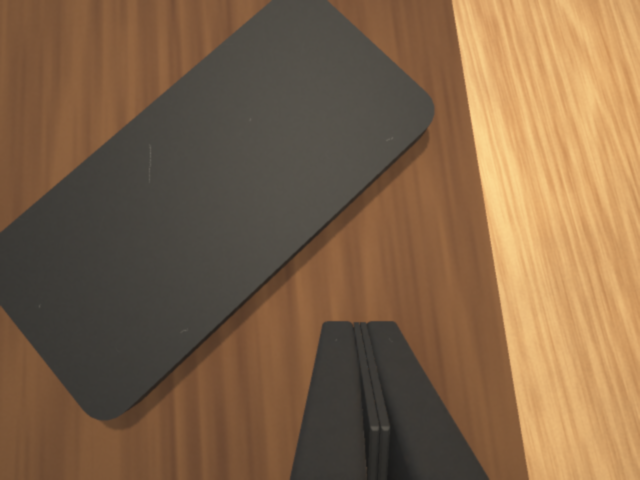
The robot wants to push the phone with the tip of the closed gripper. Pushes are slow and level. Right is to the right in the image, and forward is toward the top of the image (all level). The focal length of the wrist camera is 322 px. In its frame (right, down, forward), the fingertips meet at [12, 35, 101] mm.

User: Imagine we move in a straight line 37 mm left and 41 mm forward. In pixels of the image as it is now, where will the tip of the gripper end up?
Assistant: [244, 224]

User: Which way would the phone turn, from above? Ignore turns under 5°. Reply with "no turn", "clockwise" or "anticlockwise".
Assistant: no turn

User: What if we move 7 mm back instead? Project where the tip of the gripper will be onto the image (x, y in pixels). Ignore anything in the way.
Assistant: [359, 373]

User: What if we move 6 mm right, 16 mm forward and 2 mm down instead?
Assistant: [376, 298]

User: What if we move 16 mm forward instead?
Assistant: [358, 299]
